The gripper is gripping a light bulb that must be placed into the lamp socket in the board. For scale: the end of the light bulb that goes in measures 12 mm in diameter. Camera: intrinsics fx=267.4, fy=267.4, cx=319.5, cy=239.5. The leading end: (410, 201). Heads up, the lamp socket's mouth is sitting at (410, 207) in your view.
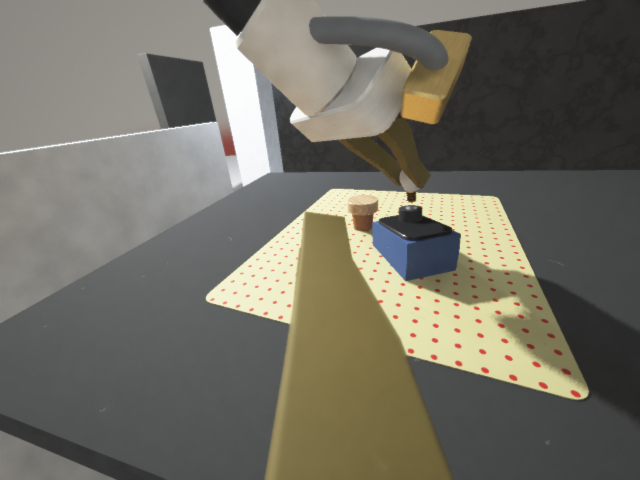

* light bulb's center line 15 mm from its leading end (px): (411, 187)
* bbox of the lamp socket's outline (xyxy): [404, 206, 416, 209]
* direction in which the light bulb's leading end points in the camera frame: [0.10, 0.93, 0.35]
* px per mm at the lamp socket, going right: 0.9
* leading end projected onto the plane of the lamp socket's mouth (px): (410, 207)
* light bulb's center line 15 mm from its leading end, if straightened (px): (411, 187)
